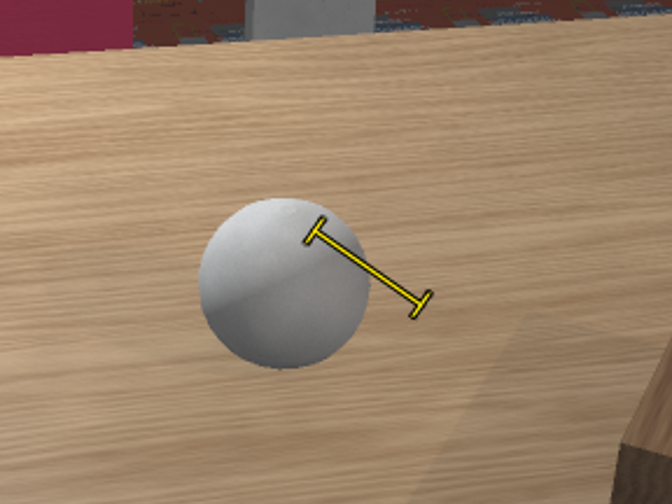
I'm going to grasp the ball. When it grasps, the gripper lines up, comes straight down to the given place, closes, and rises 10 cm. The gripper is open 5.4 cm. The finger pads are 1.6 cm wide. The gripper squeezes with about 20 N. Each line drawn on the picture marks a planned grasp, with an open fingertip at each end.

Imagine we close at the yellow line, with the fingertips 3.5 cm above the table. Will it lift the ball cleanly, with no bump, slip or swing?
No
